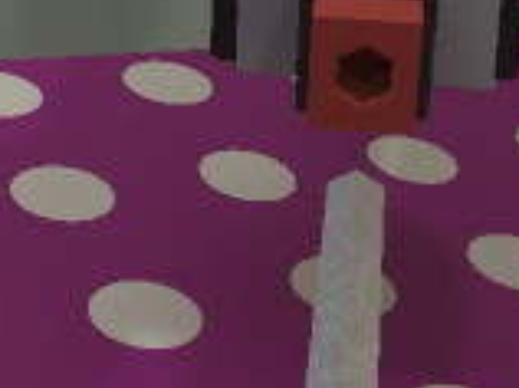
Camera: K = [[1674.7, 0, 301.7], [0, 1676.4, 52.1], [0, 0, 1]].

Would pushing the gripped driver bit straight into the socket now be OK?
Yes. It's lined up and straight, so guide it straight in.
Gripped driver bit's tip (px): [355, 197]
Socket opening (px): [363, 76]
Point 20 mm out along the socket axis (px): [357, 159]
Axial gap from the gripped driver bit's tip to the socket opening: 28 mm
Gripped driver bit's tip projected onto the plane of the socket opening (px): [363, 76]
